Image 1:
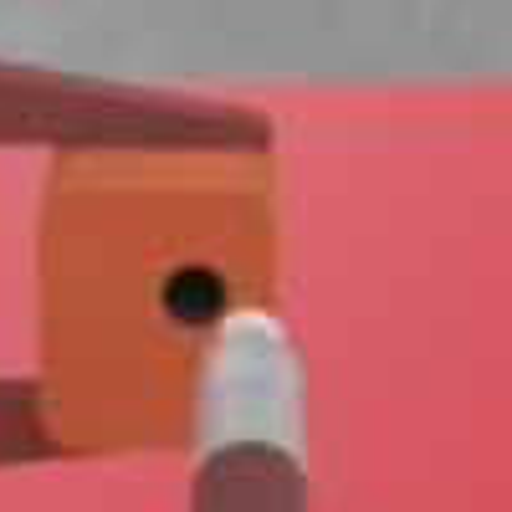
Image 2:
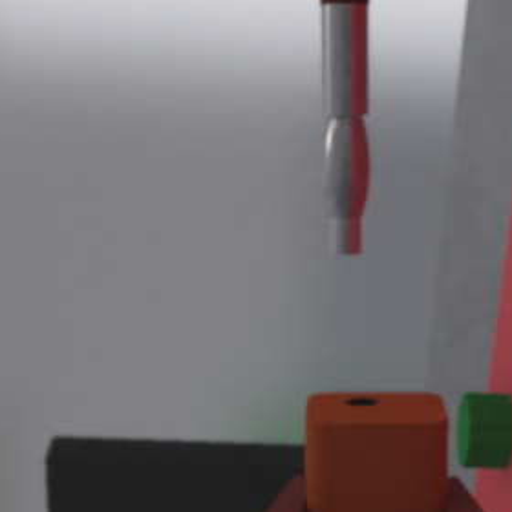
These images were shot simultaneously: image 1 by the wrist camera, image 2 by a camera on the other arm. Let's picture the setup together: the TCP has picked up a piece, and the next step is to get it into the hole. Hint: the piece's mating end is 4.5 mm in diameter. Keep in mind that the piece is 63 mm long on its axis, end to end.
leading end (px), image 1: [249, 341]
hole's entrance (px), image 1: [194, 296]
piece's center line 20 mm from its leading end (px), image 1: [249, 426]
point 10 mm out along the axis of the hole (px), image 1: [192, 331]
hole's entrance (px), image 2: [362, 402]
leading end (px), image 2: [345, 252]
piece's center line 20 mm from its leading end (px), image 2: [345, 111]
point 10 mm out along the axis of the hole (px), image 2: [362, 335]
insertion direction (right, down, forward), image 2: [0.00, 0.97, 0.25]
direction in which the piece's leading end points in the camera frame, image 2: [0.00, 0.97, 0.25]
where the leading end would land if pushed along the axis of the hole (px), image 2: [346, 395]
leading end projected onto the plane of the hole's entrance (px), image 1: [249, 265]
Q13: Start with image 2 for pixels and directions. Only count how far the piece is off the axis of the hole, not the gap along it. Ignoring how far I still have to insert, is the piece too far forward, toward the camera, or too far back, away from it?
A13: It's too far back.
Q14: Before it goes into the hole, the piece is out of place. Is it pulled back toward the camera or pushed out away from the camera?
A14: Pushed out
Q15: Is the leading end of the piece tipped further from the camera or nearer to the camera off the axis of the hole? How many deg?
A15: 0.0°
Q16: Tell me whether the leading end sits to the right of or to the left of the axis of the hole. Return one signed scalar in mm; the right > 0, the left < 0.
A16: -2.3
